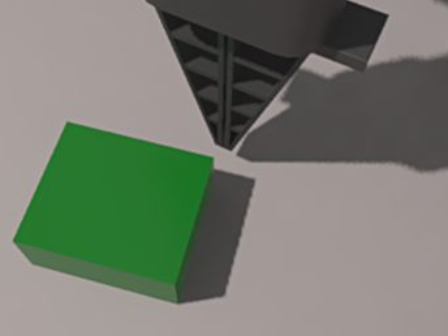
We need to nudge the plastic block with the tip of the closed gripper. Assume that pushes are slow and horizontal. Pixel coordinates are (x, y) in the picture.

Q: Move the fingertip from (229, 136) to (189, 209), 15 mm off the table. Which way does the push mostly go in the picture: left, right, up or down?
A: down

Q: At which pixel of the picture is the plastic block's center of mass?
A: (121, 211)

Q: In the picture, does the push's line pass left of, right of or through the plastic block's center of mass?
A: Right of it

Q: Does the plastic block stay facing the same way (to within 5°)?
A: No.
